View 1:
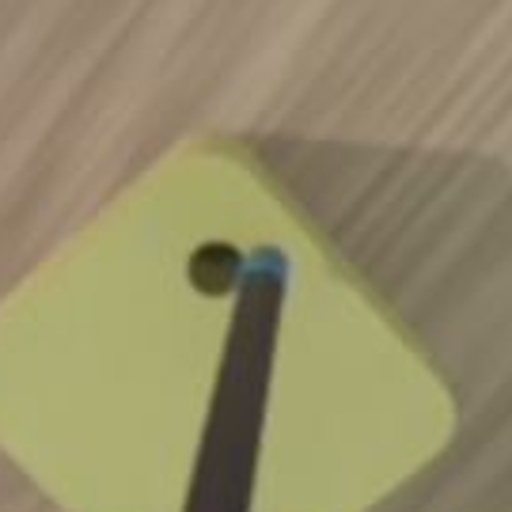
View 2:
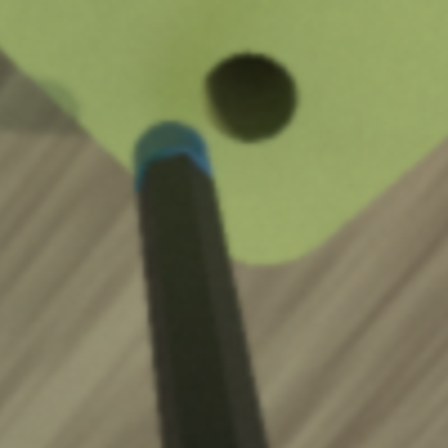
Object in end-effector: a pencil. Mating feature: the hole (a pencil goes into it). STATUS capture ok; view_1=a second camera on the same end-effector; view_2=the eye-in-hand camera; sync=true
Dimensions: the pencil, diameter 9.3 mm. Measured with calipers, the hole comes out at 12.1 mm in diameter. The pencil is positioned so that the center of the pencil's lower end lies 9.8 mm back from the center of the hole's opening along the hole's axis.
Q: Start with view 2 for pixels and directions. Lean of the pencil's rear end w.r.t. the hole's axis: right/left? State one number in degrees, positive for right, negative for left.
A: 5.6
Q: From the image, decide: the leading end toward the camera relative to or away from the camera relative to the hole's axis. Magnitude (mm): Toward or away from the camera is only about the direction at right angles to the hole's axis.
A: Away, 4.8 mm
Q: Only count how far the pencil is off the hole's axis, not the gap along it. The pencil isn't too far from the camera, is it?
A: Yes, it is.
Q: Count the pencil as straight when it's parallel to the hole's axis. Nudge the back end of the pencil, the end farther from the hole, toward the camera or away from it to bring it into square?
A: Away from it
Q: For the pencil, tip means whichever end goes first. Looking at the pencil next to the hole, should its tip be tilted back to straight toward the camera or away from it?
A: Its tip should be tilted back toward the camera.
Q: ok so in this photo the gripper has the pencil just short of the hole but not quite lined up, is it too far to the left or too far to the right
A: too far to the left
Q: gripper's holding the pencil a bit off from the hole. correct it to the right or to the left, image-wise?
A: to the right
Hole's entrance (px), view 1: (216, 269)
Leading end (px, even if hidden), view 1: (265, 265)
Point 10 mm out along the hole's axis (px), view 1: (217, 282)
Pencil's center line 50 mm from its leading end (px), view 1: (243, 373)
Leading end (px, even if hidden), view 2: (170, 155)
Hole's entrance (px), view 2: (249, 98)
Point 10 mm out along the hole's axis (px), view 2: (246, 129)
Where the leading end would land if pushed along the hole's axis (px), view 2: (175, 124)
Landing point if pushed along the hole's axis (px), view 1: (263, 253)
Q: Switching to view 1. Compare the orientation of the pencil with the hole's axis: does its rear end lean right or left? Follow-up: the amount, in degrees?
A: Left, 6.6 deg
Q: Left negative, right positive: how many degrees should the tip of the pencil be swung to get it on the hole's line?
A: -6.6°
